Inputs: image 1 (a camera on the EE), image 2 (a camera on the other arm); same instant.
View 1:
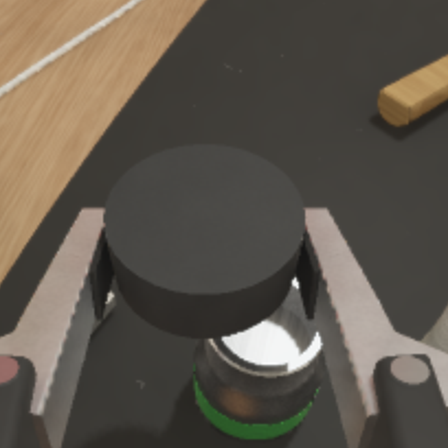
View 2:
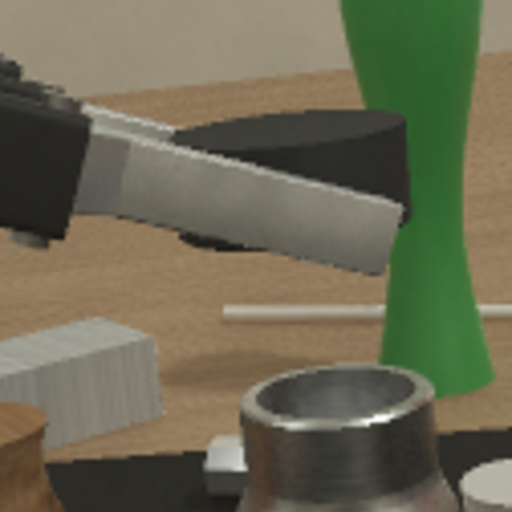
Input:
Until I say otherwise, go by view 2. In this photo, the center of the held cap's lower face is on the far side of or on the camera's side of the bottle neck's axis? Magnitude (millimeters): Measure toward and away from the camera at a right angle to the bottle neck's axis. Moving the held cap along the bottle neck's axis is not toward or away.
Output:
far side, 13.1 mm
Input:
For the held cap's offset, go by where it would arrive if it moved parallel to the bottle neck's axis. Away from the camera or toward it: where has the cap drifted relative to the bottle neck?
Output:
Away from it
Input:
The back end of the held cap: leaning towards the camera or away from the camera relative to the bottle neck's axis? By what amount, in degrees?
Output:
0.0°
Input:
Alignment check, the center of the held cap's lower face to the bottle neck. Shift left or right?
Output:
right
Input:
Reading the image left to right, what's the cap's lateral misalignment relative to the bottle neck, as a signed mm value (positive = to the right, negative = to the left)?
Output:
-3.6 mm
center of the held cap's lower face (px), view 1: (204,260)
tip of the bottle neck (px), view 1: (267,319)
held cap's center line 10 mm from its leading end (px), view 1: (204,224)
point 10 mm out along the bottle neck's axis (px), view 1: (272,293)
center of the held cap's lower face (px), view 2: (295,225)
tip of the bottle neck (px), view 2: (335,392)
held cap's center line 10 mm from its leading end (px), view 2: (288,154)
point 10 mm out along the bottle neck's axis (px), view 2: (329,321)
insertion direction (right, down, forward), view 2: [0.09, 0.94, 0.32]
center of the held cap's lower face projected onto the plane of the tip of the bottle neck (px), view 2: (307,366)
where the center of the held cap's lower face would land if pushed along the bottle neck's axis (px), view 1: (204,318)
